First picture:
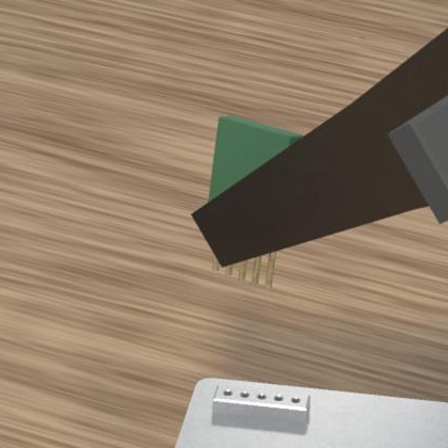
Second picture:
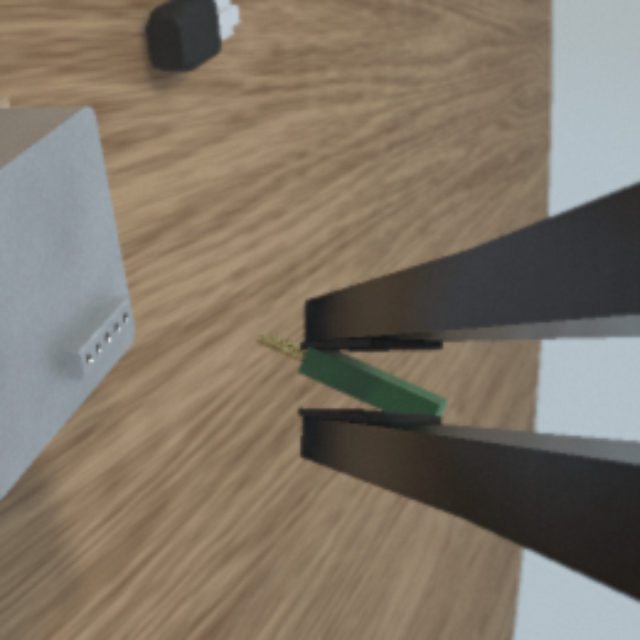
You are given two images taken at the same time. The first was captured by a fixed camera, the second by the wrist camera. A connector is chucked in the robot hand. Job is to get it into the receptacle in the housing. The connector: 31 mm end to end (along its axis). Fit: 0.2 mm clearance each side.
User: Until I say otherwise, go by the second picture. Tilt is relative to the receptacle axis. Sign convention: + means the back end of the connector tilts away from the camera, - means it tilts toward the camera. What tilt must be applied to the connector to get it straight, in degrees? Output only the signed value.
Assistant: -8

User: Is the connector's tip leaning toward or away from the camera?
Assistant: It's leaning toward the camera.

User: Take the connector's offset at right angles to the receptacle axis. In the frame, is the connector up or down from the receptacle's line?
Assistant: It's up from the line in the frame.

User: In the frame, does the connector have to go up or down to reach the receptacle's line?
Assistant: It has to go down in the frame.

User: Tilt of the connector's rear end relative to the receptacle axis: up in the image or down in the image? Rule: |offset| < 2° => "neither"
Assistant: Down

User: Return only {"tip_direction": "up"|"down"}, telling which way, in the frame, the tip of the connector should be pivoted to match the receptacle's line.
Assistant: {"tip_direction": "down"}

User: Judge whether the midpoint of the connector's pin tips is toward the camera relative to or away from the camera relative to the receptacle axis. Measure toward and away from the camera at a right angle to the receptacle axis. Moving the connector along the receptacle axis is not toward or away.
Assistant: Away

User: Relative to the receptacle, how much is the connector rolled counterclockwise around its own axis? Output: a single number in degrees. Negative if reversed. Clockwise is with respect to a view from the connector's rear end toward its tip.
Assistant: -33
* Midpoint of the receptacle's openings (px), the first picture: [261, 396]
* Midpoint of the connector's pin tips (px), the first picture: [241, 278]
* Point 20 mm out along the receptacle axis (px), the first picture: [263, 314]
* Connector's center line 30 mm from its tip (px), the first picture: [260, 130]
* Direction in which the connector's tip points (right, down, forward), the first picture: [-0.14, 0.97, 0.21]
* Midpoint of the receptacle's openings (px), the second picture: [107, 337]
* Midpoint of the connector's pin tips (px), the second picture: [267, 338]
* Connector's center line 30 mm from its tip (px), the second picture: [433, 412]
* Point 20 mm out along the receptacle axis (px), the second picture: [214, 348]
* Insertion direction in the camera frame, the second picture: [-0.91, -0.11, 0.41]
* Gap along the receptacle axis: 27.8 mm
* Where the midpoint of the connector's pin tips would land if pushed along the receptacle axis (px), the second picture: [119, 324]
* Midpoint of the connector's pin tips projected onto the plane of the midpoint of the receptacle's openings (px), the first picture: [239, 394]

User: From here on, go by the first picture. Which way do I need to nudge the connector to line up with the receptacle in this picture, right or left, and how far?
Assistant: Right, 4.5 mm

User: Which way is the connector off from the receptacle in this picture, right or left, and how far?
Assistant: Left, 4.5 mm
